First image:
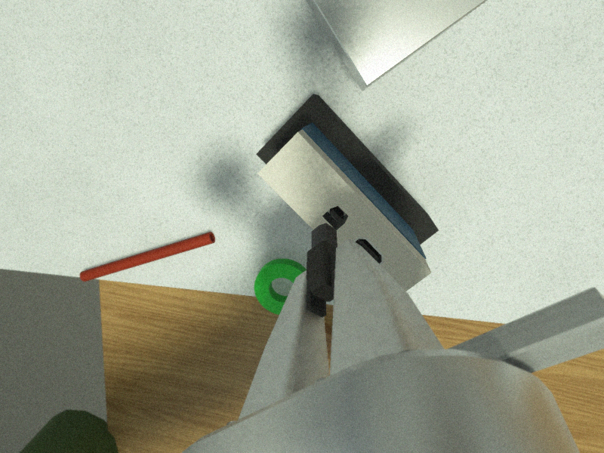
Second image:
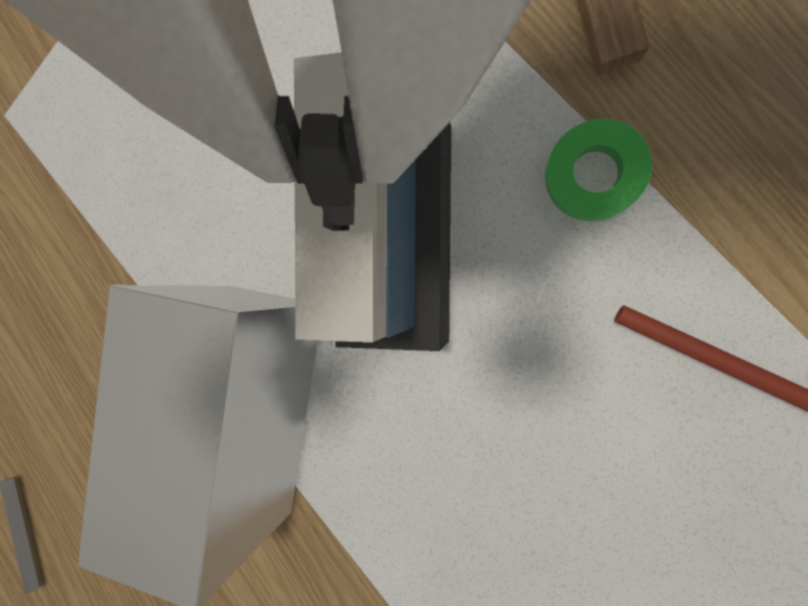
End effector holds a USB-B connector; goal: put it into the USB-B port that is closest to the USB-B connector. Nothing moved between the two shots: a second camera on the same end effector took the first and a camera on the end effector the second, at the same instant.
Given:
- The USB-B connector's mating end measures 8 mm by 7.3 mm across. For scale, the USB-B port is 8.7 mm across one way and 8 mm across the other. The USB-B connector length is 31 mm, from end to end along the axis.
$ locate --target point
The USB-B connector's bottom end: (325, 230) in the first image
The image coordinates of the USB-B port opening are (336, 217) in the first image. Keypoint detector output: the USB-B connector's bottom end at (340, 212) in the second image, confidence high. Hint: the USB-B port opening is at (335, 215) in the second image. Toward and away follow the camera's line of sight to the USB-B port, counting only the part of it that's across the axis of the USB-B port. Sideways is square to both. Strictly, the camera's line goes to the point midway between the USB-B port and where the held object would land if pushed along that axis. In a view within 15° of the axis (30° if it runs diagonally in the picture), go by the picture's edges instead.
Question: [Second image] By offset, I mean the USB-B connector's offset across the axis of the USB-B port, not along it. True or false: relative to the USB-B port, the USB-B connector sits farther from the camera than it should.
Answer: False
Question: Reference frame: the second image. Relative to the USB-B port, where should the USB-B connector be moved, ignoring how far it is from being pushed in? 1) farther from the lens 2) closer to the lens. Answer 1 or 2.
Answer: 1
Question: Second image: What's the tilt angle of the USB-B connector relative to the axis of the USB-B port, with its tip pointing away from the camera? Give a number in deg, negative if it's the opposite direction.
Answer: 4
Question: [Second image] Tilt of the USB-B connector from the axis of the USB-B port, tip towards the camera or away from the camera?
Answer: Away
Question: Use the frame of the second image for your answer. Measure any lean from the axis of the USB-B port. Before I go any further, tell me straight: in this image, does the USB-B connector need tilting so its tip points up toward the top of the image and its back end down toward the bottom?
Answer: Yes
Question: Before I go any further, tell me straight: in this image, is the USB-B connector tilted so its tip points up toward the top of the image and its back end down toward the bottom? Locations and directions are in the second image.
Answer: No
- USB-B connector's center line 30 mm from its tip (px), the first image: (326, 291)
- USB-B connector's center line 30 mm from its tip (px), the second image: (319, 133)
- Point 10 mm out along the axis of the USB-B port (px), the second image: (321, 209)
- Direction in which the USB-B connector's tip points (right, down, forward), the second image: [-0.01, 0.31, 0.95]
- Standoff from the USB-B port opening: 9 mm
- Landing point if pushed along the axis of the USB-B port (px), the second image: (352, 217)
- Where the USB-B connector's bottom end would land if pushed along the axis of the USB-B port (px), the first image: (326, 223)
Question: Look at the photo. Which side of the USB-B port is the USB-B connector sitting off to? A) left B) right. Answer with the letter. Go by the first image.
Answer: A
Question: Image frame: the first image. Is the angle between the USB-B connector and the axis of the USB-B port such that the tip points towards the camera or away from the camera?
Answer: Towards
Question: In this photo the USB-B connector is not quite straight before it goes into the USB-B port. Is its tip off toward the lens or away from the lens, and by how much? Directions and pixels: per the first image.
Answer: Toward the lens, 23°
